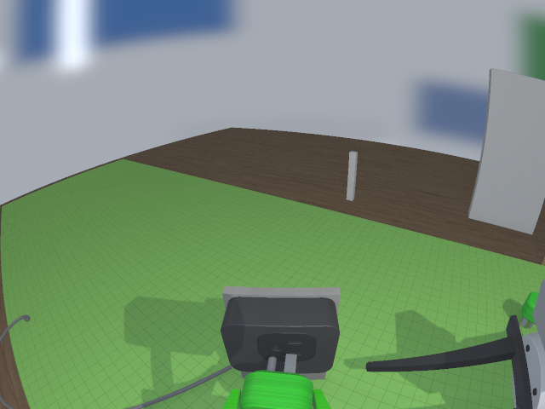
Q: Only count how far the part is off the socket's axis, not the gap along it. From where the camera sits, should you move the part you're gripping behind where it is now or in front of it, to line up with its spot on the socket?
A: In front
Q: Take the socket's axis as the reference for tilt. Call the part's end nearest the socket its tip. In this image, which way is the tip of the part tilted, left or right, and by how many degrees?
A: Right, 4 degrees
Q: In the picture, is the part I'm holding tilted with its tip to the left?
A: No
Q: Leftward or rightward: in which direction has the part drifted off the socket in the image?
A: Leftward
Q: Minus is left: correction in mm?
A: 2 mm
